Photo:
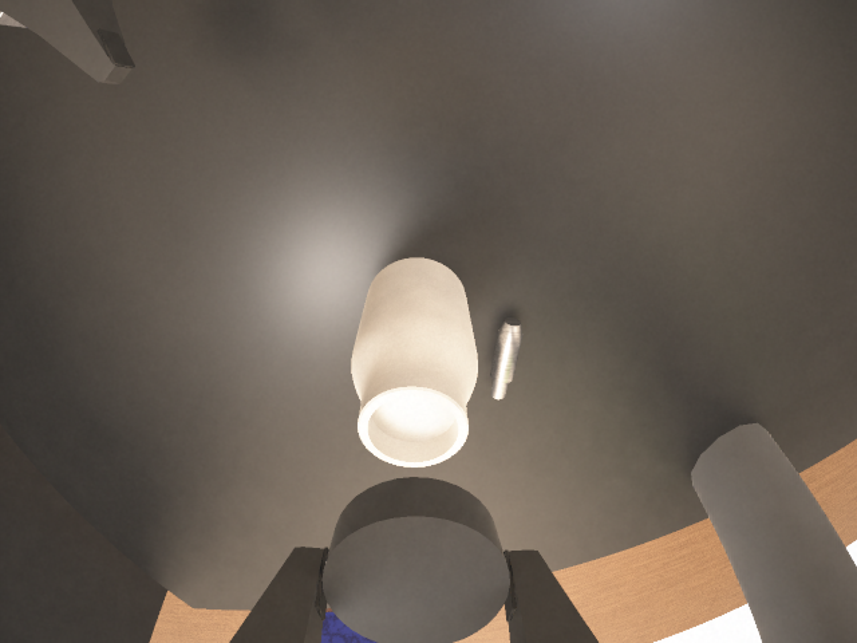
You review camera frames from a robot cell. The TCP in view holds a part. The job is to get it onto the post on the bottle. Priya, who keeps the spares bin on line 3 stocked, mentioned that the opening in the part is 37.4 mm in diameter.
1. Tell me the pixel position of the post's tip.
(412, 431)
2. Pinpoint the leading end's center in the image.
(415, 546)
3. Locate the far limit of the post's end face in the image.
(412, 467)
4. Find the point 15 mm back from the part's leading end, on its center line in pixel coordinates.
(416, 585)
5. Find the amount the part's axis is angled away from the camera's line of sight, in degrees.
37 deg
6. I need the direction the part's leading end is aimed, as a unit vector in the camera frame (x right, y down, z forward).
[-0.03, -0.13, 0.99]
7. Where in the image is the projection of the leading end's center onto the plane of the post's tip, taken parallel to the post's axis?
(417, 421)
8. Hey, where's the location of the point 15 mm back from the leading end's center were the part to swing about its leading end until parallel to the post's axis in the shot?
(415, 600)
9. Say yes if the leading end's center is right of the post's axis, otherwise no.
Yes
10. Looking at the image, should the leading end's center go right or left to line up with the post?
Left
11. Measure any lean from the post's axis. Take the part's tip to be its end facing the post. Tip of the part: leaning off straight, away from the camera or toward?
Away
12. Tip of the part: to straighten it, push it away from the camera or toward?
Toward
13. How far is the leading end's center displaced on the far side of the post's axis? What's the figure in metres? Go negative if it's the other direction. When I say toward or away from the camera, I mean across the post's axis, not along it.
-0.0046
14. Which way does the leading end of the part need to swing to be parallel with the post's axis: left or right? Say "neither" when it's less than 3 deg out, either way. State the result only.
neither
